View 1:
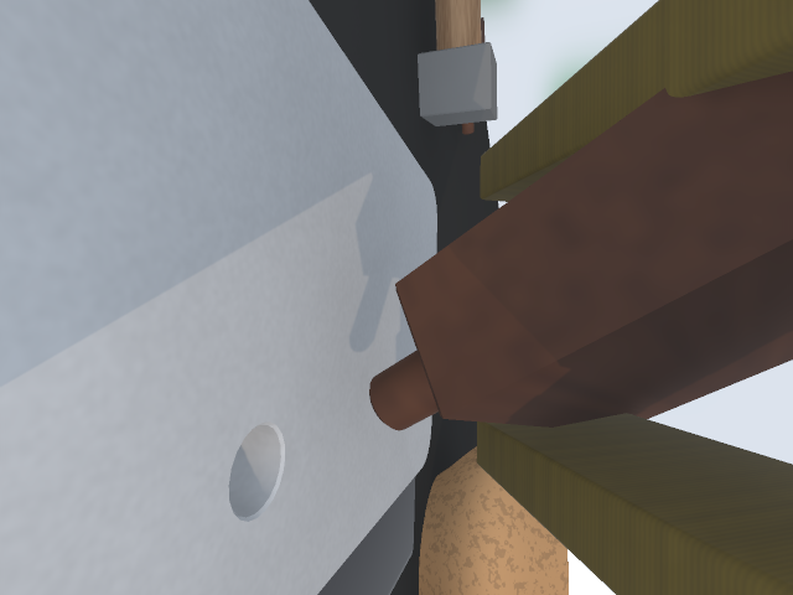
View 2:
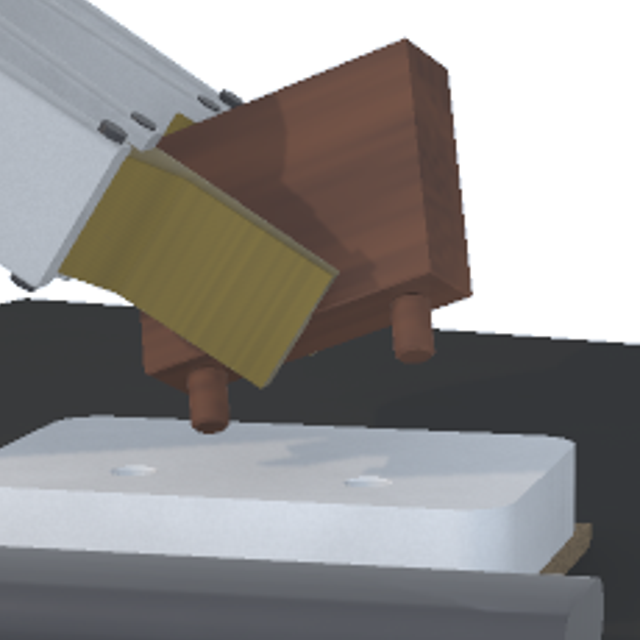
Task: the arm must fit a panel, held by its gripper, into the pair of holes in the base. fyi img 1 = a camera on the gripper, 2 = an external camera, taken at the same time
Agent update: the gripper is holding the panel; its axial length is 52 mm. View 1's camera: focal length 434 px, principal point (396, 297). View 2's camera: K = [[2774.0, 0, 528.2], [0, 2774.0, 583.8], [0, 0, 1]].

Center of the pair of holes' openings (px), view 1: (353, 423)
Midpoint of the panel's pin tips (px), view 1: (474, 413)
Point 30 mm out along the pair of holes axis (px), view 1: (611, 450)
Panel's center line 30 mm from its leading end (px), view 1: (693, 304)
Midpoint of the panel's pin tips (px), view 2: (311, 392)
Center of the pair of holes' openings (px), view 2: (249, 476)
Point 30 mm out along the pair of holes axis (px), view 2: (245, 293)
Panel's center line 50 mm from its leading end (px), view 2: (287, 119)
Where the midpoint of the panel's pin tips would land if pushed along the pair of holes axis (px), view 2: (312, 478)
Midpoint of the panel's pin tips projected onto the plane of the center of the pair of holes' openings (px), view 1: (380, 405)
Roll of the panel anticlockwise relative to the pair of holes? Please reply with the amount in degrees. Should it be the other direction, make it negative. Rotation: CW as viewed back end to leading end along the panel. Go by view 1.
-16
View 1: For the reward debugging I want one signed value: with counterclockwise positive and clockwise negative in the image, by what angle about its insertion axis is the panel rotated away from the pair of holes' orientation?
-16°
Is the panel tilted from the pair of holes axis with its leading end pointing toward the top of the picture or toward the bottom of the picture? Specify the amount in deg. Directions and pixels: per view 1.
Down, 27 deg
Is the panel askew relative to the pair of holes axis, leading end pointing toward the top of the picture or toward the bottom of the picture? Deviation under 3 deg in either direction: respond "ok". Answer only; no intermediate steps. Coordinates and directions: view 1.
Down
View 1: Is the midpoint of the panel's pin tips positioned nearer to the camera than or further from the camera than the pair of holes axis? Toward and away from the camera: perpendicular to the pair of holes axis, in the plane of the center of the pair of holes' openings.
Further
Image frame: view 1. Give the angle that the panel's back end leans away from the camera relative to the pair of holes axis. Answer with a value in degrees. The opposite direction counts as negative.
-21
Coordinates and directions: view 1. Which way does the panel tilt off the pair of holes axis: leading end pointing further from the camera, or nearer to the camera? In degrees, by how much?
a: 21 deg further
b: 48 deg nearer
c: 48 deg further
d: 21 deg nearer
a
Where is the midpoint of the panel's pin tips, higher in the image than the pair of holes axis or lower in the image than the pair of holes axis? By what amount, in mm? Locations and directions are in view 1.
Higher, 3 mm
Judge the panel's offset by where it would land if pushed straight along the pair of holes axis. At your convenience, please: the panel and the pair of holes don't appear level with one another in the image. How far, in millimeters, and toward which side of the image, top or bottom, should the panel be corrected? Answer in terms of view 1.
Toward the bottom, 3 mm
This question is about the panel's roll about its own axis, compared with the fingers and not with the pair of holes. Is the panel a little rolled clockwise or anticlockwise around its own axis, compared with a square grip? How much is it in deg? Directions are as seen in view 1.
Clockwise, 15 deg
